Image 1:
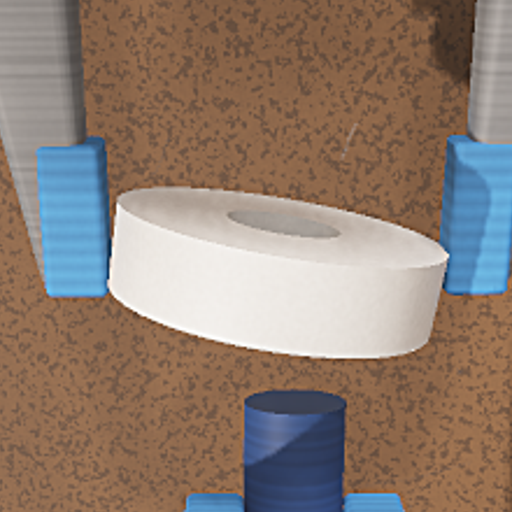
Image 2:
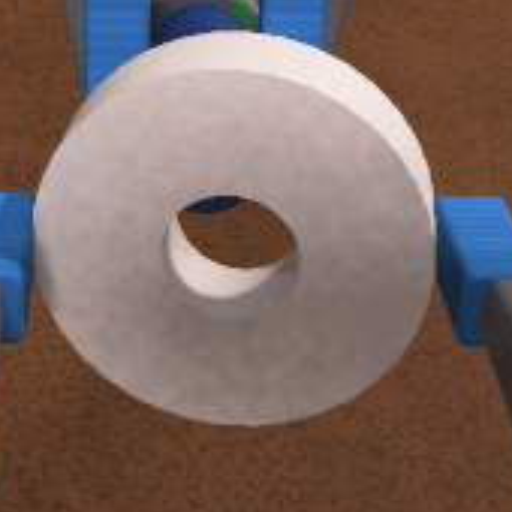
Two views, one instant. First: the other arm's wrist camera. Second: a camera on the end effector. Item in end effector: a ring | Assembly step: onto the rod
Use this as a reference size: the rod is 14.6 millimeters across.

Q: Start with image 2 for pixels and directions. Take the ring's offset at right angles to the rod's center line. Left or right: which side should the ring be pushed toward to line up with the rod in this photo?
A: left
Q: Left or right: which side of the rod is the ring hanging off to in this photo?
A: right
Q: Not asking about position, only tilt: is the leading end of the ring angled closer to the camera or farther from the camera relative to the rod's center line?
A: farther
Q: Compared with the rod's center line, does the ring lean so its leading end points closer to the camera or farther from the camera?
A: farther
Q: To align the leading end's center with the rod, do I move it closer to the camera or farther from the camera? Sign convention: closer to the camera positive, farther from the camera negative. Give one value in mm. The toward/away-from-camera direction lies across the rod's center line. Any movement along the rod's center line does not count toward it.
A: -1.4
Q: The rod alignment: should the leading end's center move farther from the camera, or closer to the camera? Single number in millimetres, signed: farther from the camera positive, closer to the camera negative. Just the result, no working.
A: 1.4
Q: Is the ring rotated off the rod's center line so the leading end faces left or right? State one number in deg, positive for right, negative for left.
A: 8.5
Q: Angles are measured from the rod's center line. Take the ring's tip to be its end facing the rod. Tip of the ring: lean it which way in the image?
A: Left
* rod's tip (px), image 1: (295, 401)
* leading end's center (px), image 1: (269, 306)
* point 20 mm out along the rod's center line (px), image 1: (297, 259)
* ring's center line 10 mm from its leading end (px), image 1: (281, 233)
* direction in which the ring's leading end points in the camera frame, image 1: [-0.15, 0.90, 0.41]
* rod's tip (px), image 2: (205, 163)
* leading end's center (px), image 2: (241, 211)
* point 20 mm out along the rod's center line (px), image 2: (208, 252)
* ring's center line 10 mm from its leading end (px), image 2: (231, 252)
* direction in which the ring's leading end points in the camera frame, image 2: [0.13, -0.45, 0.88]
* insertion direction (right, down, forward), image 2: [-0.02, -0.53, 0.85]
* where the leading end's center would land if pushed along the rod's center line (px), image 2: (237, 152)
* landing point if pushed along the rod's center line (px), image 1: (268, 404)
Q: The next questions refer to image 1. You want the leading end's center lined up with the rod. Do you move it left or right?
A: right
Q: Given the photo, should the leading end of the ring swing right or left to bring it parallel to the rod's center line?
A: right
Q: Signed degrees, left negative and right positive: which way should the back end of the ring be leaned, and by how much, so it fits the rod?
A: -9.0°
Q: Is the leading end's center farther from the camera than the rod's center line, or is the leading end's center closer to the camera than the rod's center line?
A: closer
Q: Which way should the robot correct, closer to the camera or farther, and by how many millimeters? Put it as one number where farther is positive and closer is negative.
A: +1.9 mm
